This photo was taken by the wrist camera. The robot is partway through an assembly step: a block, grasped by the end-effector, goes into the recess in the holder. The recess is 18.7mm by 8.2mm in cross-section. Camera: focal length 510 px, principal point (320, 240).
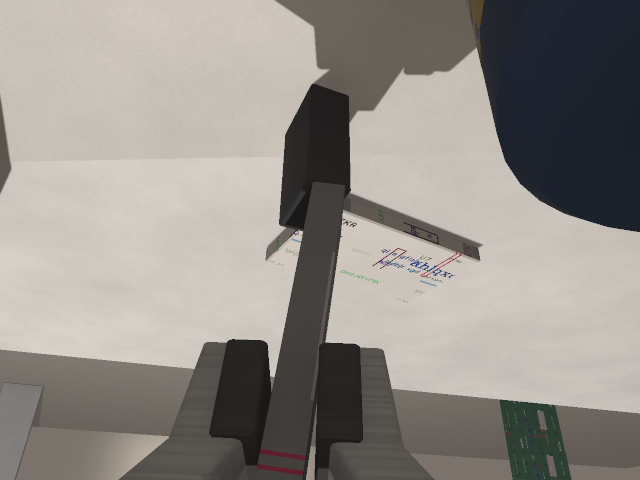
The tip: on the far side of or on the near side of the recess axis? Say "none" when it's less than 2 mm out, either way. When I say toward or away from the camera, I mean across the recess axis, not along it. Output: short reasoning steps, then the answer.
Tip at (328, 206), recess at (313, 209)
Gap along the axis ≈ 1.0 mm
Pushed straight in, it lands at (328, 202)
Its miss has a component of 7.1 px to the near side
Scale that way ≈ 2.4 px/mm
Offset = 7.1 / 2.4 = 3.0 mm
=> near side

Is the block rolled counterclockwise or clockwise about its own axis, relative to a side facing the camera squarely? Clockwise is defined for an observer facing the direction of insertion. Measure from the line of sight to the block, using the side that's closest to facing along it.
counterclockwise

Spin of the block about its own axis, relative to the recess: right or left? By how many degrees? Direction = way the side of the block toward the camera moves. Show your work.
Across its tip, its midline runs from (316, 204) to (340, 207)
Matched to the recess, that would run from (317, 201) to (339, 210)
So it's rolled about 22° left
=> 22° left

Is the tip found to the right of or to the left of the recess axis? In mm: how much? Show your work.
Tip at (328, 206), recess at (313, 209)
Gap along the axis ≈ 1.0 mm
Pushed straight in, it lands at (328, 202)
Its miss has a component of 15.1 px right
Scale that way ≈ 4.09 px/mm
Offset = 15.1 / 4.09 = 3.7 mm
=> 3.7 mm right

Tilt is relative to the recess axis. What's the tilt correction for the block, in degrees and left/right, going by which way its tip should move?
7° left

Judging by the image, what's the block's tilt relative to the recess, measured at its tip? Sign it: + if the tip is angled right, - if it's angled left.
7°

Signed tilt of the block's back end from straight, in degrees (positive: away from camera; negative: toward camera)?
-3°

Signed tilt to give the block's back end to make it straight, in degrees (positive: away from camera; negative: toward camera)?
+3°
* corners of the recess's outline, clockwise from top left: (311, 183), (344, 192), (314, 231), (284, 224)
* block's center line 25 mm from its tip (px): (313, 296)
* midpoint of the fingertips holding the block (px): (294, 377)
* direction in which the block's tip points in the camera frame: [0.14, -0.81, 0.58]
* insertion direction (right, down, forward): [0.02, -0.85, 0.53]
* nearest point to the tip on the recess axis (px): (312, 212)
